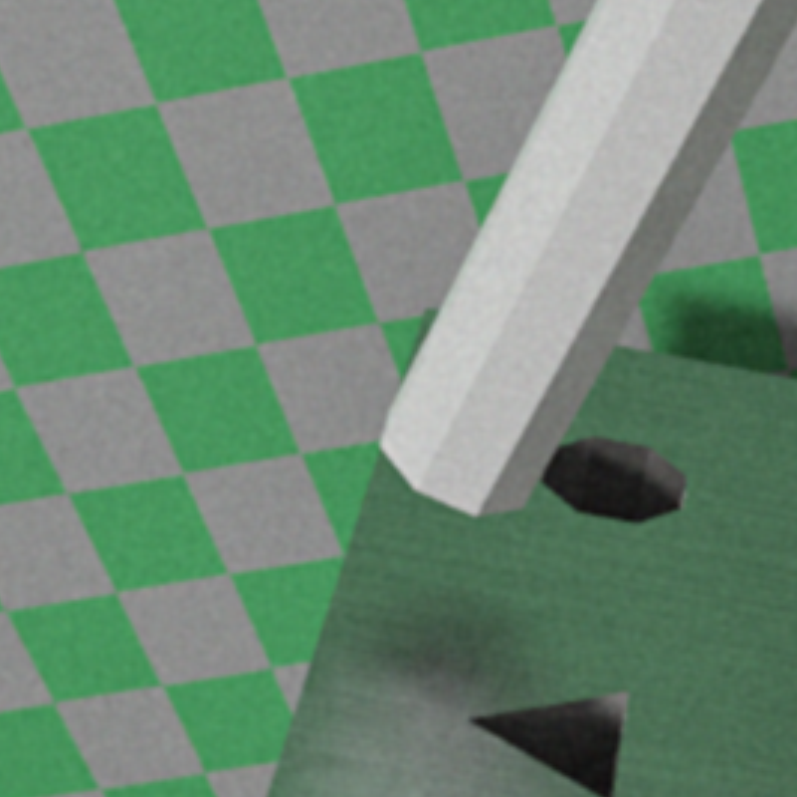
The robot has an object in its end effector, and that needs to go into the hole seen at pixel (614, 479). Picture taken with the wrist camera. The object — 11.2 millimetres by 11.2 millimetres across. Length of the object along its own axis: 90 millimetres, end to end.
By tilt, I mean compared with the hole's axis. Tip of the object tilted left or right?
Left
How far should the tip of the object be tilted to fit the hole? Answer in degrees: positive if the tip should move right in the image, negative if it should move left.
+17.2°
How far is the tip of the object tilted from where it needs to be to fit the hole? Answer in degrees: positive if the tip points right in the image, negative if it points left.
-17.2°
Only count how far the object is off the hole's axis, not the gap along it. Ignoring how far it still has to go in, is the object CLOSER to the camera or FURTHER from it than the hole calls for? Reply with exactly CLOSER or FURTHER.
CLOSER
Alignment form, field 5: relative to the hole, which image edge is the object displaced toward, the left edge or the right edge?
Left edge
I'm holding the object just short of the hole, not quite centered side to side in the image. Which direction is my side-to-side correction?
Rightward.
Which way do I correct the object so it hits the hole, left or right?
right
